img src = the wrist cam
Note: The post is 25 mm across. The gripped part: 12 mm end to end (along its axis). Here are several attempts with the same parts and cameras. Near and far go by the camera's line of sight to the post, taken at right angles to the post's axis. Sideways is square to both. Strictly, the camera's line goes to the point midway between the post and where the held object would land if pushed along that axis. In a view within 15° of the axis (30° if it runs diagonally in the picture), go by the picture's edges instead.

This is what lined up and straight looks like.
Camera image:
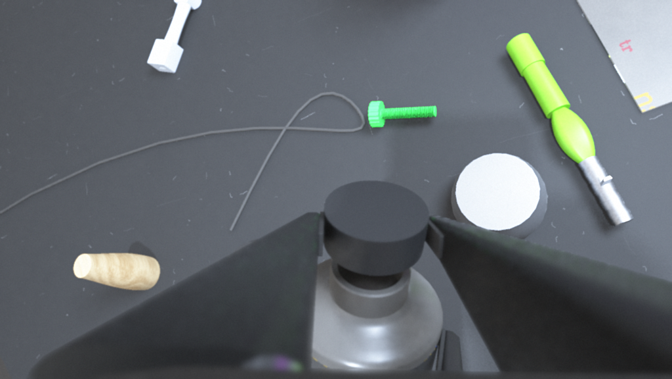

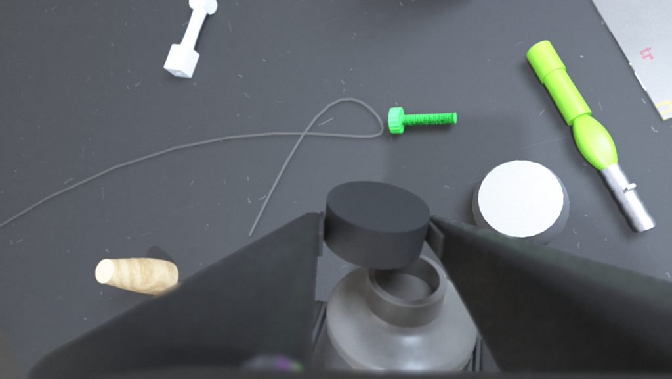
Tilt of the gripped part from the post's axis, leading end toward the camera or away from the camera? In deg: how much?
toward, 7 deg
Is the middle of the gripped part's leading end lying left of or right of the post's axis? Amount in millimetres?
left, 12 mm
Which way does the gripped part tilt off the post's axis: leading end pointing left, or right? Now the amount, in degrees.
left, 4 deg
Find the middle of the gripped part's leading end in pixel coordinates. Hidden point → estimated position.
(371, 239)
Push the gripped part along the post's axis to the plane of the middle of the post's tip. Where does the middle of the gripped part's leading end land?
(368, 274)
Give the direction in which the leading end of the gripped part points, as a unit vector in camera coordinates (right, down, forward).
[-0.12, 0.88, 0.45]

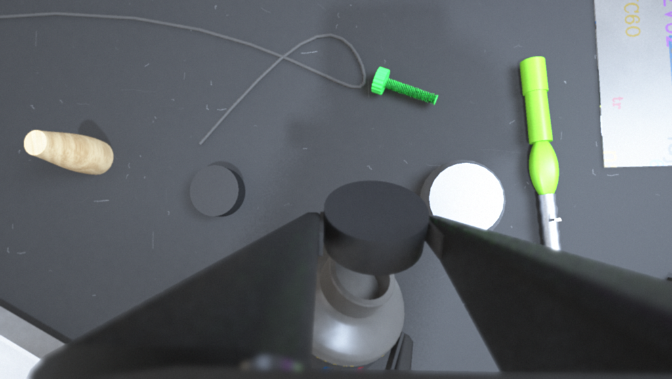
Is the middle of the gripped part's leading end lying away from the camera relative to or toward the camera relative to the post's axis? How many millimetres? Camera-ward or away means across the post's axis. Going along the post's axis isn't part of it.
toward, 8 mm
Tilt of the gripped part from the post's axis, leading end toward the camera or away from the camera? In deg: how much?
toward, 2 deg
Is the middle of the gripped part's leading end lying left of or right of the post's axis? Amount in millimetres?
left, 4 mm
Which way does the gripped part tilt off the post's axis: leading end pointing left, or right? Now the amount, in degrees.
right, 24 deg
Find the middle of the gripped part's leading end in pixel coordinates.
(373, 241)
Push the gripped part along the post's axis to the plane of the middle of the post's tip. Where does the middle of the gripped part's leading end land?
(343, 279)
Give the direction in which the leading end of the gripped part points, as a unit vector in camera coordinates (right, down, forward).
[-0.03, 0.83, 0.55]

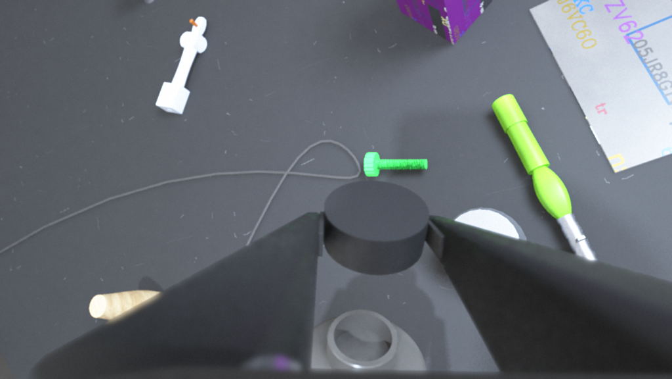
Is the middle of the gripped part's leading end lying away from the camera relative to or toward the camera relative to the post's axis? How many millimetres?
0 mm
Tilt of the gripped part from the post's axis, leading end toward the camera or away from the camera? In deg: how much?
0 deg
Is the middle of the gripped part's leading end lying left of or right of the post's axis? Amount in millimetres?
0 mm
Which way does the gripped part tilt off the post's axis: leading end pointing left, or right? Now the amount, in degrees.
0 deg
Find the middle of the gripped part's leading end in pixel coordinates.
(372, 241)
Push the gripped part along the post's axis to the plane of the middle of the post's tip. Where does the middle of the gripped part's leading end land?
(363, 336)
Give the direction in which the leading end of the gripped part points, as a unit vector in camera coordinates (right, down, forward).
[-0.04, 0.84, 0.55]
